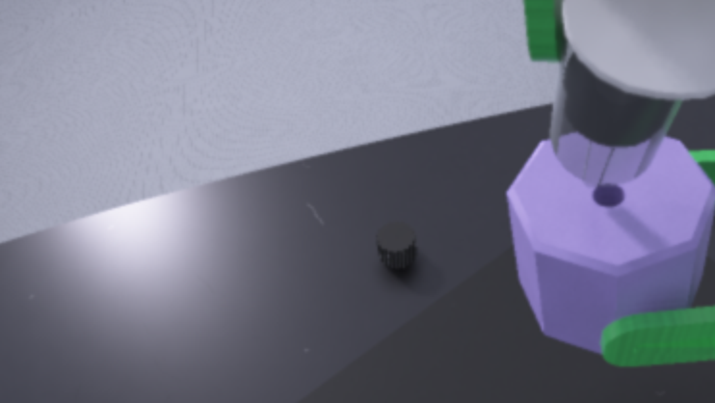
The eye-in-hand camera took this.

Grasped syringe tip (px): (592, 179)
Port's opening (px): (608, 195)
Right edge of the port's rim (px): (625, 195)
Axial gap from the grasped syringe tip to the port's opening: 5.1 mm
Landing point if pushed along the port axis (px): (592, 194)
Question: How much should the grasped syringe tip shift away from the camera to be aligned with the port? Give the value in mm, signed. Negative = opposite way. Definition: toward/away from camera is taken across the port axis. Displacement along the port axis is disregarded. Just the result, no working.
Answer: -0.3
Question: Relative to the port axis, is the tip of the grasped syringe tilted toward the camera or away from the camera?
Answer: Away
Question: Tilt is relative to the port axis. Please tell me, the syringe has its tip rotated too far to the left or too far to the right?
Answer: Too far to the left.
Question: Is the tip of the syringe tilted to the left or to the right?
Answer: The tip is tilted to the left.
